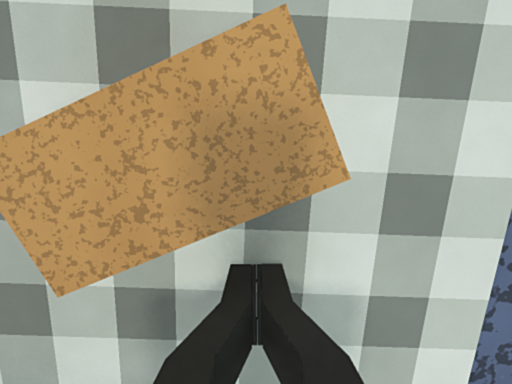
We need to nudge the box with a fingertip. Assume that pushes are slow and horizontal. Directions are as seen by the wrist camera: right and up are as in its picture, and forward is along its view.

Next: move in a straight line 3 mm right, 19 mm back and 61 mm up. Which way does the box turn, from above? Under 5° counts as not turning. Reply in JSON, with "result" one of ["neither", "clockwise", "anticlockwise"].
{"result": "anticlockwise"}
